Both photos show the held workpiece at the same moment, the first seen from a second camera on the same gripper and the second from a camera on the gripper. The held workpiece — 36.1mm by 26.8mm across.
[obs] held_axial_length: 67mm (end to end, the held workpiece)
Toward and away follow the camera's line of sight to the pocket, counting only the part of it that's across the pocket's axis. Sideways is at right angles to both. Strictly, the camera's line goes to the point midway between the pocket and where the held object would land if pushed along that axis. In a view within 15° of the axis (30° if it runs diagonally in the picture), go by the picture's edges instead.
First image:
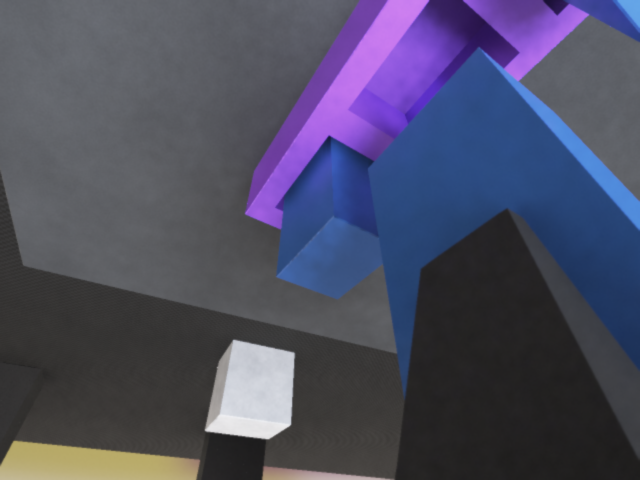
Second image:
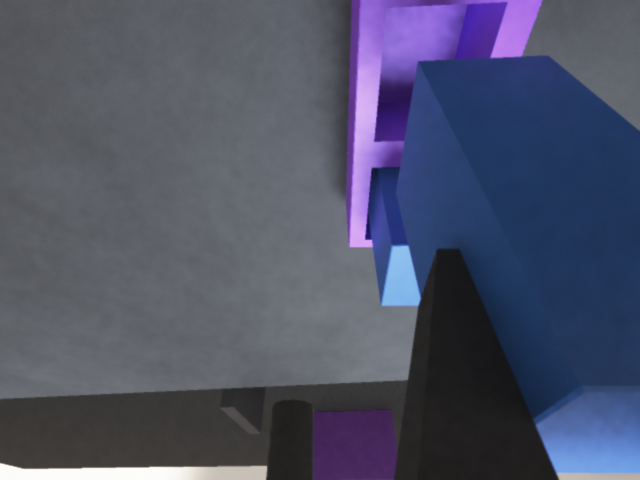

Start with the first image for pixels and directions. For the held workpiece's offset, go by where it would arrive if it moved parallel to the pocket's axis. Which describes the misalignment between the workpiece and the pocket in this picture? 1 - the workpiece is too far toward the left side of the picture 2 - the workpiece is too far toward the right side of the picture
1
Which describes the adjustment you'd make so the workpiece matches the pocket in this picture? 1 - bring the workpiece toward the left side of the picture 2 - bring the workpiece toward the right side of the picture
2
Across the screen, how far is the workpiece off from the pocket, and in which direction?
0.8 mm to the left
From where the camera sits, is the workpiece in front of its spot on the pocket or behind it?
behind
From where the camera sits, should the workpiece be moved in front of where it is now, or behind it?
in front
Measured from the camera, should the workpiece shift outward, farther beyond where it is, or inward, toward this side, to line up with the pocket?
Inward
